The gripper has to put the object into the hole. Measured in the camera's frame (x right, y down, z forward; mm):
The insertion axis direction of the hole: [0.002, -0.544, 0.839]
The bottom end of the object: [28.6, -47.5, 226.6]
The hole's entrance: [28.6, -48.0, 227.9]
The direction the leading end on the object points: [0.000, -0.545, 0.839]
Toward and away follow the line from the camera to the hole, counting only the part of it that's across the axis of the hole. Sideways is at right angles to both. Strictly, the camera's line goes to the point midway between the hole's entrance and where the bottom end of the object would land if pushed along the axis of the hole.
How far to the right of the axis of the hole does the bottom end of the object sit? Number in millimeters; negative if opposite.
0.1
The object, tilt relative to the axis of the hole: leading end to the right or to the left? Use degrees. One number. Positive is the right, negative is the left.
0
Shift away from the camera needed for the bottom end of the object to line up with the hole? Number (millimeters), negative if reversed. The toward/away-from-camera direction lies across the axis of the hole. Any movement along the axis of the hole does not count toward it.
0.3
